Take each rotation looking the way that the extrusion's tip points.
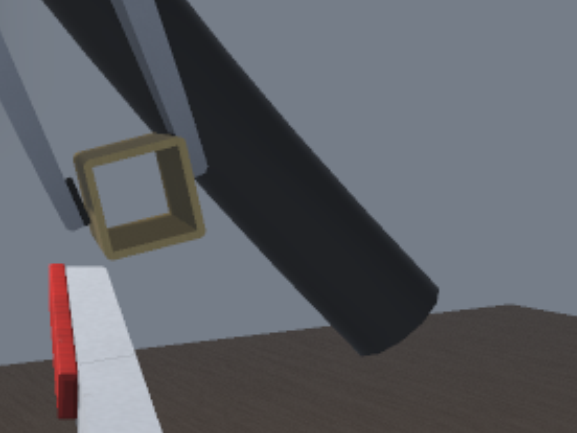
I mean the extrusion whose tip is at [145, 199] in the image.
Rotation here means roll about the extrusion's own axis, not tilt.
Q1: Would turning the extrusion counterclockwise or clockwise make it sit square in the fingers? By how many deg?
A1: clockwise, 10°
